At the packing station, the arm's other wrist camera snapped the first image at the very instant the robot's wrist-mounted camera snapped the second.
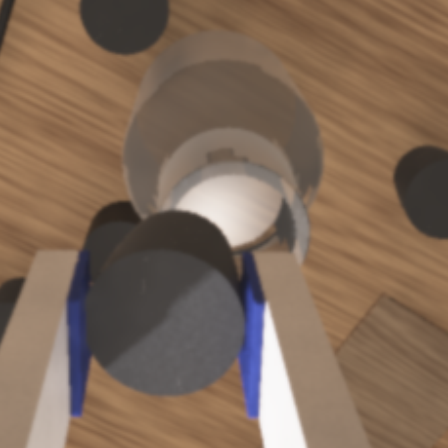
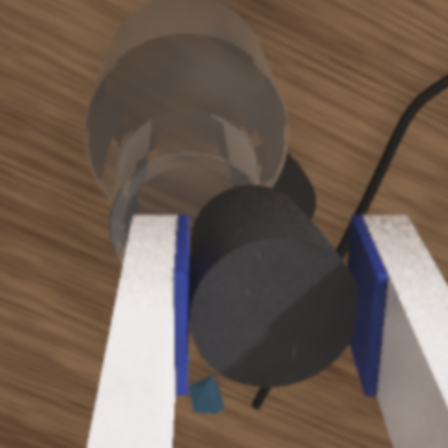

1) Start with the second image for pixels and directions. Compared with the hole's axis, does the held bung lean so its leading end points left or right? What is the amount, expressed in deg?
left, 4°
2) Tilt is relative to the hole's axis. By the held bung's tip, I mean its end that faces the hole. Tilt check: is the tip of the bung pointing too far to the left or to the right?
left
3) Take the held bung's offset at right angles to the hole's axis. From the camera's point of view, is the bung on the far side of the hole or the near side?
The near side
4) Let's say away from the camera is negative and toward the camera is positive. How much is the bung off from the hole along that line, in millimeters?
+1.1 mm
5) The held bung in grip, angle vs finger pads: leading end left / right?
left
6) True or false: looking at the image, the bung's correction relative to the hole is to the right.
False
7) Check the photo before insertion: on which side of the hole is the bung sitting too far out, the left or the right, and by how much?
The right, 12.5 mm
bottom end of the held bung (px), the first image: [177, 262]
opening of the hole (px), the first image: [232, 235]
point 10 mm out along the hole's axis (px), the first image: [234, 251]
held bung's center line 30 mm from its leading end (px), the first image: [163, 322]
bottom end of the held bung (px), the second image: [248, 238]
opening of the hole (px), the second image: [189, 228]
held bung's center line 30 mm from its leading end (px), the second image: [274, 311]
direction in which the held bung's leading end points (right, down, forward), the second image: [-0.08, -0.38, 0.92]
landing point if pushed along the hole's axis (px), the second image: [244, 217]
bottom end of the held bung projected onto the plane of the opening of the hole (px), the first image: [178, 244]
